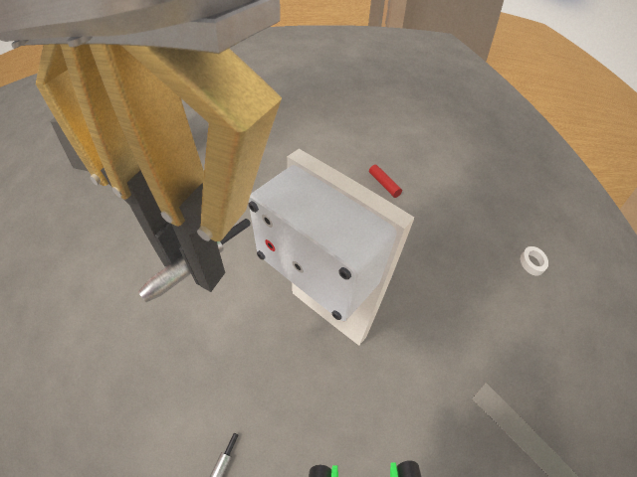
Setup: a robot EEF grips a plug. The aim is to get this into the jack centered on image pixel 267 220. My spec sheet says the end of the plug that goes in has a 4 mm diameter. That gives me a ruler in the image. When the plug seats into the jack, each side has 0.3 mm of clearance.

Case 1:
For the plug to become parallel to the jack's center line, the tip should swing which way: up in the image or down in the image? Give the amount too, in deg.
Up, 3°
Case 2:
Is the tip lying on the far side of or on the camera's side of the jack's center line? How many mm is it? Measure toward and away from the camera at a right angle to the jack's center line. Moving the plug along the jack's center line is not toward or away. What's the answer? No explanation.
Camera's side, 8.3 mm
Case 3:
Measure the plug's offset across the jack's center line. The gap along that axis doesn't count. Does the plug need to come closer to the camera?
No.
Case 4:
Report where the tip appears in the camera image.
(248, 221)
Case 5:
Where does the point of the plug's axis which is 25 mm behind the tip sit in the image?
(205, 251)
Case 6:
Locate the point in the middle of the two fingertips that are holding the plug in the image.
(193, 269)
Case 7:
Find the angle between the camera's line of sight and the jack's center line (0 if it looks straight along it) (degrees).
66°
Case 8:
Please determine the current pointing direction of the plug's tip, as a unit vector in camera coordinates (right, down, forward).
[0.69, -0.54, 0.48]
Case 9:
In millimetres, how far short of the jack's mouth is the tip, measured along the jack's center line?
11.4 mm
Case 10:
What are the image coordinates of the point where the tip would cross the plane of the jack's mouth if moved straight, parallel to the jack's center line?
(266, 208)
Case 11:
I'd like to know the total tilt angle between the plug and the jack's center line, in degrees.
3°
